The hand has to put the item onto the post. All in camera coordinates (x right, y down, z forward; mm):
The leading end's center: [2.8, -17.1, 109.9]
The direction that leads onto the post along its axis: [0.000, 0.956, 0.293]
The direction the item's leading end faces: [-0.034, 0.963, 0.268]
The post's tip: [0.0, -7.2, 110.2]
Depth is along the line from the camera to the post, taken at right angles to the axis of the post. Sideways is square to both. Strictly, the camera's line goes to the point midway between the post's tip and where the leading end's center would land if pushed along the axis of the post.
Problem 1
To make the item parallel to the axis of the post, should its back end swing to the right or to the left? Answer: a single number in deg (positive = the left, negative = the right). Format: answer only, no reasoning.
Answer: 2
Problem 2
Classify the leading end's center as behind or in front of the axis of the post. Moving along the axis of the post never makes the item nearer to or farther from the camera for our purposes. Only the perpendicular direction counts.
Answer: behind
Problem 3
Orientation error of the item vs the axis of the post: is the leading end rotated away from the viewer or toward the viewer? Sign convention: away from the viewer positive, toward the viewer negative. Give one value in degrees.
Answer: -2
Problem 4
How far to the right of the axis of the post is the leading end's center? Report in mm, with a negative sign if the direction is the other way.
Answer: 3
